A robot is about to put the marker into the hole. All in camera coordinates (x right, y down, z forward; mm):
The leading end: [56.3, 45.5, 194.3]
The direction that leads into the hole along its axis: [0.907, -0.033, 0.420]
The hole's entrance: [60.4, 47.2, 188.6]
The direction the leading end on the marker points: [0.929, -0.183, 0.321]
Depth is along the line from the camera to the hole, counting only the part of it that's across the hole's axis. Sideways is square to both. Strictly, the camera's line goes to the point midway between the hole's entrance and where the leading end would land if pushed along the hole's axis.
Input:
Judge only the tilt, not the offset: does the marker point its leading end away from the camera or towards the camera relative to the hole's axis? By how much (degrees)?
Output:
8° towards

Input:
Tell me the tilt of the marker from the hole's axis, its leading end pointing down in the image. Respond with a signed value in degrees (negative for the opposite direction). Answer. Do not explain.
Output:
-6

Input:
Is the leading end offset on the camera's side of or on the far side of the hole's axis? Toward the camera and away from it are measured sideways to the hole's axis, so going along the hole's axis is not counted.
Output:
far side

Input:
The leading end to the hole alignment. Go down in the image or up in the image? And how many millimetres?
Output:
3.9 mm down
